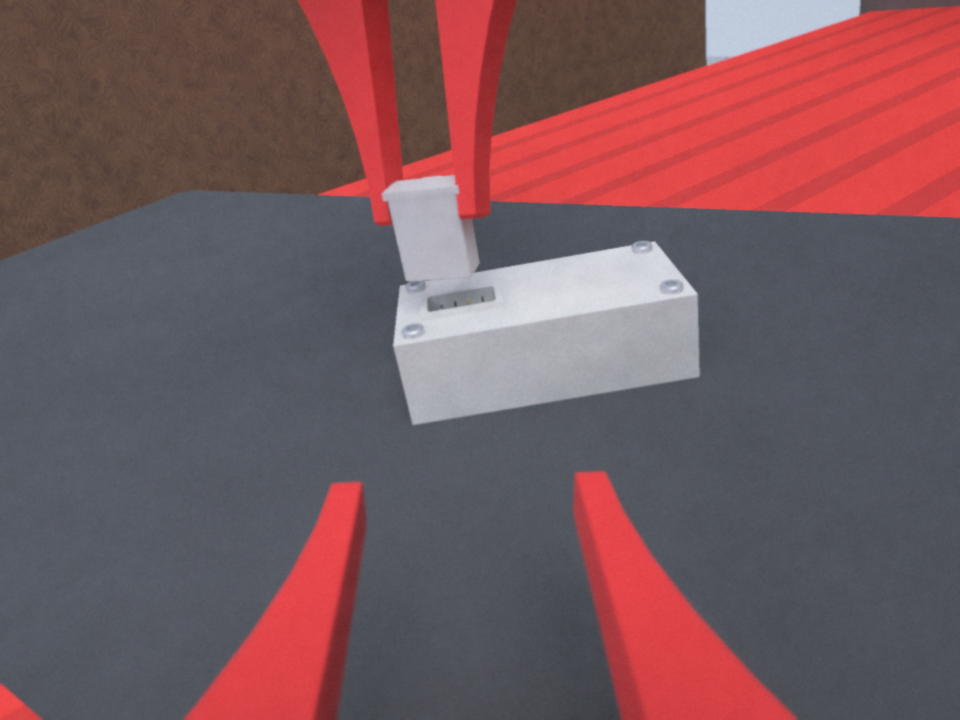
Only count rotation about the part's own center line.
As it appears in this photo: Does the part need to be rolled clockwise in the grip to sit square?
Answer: yes
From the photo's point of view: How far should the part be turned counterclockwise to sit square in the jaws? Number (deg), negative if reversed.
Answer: -11
